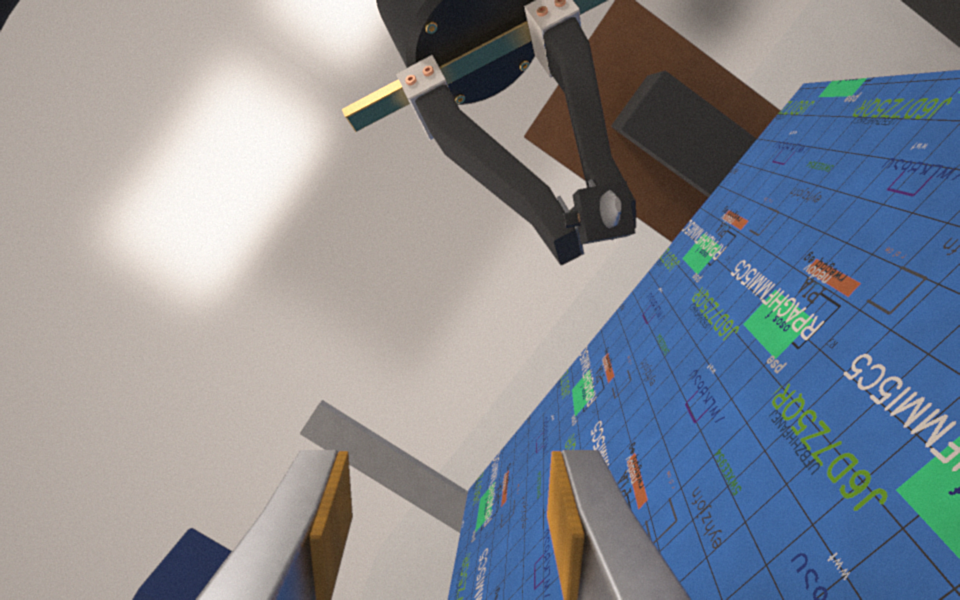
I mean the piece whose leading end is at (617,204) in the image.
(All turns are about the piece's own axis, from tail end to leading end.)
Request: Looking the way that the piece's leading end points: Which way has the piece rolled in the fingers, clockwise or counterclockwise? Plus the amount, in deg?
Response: 16 deg counterclockwise
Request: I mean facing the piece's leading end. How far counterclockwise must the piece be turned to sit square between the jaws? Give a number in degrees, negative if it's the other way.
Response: 16
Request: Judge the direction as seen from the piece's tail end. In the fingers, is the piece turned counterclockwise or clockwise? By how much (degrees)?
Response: 16 deg counterclockwise
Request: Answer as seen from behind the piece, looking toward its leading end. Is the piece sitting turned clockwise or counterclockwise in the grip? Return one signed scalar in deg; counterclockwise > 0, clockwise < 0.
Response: 16
